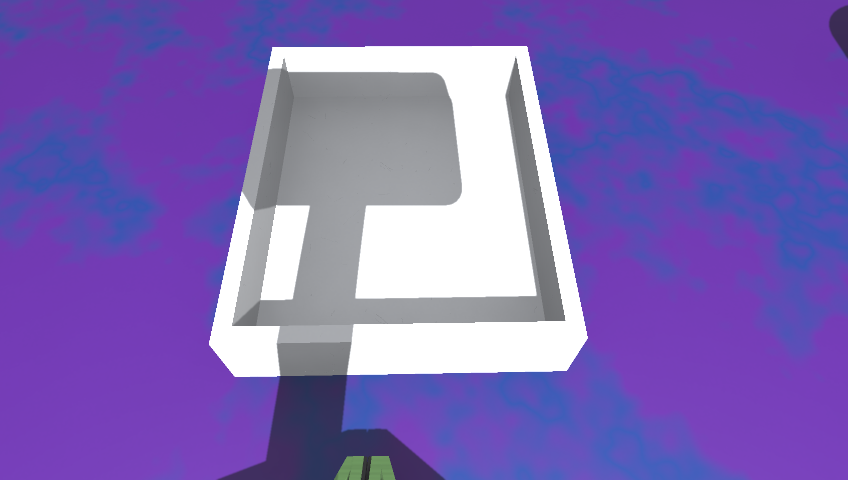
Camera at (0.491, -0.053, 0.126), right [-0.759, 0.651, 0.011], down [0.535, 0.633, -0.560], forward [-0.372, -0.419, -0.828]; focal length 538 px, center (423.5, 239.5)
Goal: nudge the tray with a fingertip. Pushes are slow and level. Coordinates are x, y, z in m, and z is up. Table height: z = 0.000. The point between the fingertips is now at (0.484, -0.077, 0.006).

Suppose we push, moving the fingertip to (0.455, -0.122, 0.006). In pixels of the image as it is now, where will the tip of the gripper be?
(353, 256)

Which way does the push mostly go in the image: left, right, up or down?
up

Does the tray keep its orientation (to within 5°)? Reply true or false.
false
